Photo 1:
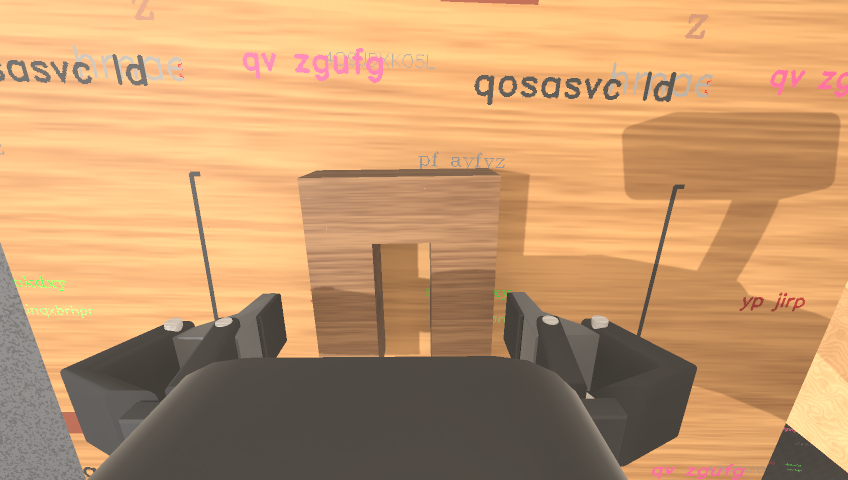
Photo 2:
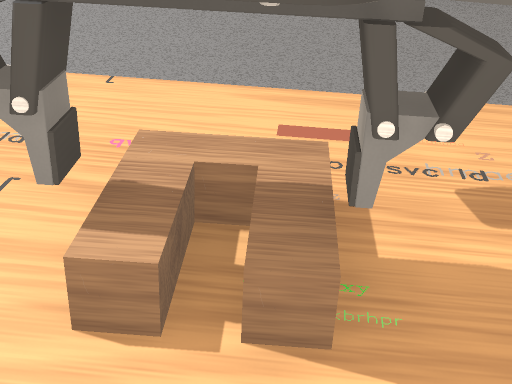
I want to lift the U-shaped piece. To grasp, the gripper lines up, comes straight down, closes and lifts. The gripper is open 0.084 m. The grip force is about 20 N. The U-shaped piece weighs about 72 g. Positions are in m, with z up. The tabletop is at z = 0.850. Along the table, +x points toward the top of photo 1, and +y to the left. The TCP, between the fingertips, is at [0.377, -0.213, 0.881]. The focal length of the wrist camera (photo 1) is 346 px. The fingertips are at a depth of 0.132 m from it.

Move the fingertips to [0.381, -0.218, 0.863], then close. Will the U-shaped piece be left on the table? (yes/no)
no

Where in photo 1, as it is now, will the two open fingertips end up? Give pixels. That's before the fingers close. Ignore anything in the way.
[310, 286] and [506, 285]

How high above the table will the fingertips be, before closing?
0.013 m
